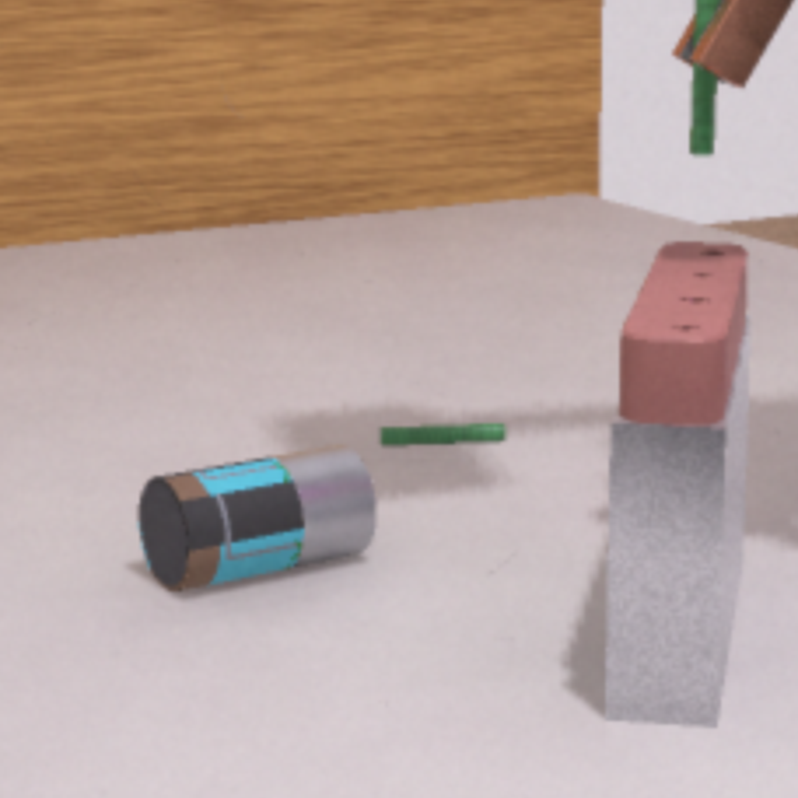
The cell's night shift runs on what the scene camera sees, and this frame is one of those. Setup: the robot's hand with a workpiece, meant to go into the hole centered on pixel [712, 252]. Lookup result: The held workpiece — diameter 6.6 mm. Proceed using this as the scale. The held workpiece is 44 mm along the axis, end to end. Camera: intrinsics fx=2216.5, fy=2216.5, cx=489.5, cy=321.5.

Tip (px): (701, 153)
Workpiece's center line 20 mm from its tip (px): (704, 78)
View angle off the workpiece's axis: 79°
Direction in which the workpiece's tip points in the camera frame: [-0.01, 0.97, 0.26]
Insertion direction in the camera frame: [-0.01, 0.98, 0.22]
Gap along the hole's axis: 31.3 mm
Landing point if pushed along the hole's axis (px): (698, 268)
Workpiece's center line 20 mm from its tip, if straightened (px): (703, 78)
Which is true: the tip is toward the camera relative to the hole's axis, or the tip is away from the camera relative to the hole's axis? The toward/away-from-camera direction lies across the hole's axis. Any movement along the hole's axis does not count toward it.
Toward
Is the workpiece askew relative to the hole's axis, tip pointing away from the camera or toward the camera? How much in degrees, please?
Hard to tell from this view: somewhere between 12° toward and 19° away. A closer look or another angle would help.
